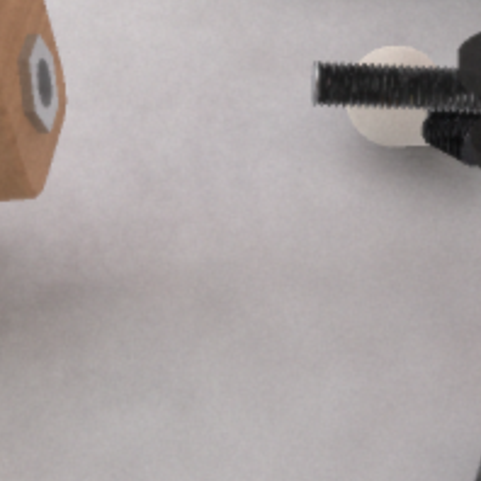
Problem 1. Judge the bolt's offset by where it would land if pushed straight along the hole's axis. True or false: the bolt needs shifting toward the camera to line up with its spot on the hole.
False

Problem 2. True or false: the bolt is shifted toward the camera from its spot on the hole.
True

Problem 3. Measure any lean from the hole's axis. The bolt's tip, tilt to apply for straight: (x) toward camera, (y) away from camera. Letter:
y

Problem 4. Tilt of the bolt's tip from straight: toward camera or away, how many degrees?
Toward, 8°

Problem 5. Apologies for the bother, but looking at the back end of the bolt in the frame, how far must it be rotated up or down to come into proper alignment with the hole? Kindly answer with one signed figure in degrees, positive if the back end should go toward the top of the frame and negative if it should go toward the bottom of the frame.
+7°

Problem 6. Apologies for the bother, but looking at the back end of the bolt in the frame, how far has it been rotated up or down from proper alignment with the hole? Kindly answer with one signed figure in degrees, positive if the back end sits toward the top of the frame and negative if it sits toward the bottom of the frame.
-7°

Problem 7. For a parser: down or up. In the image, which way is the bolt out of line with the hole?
down
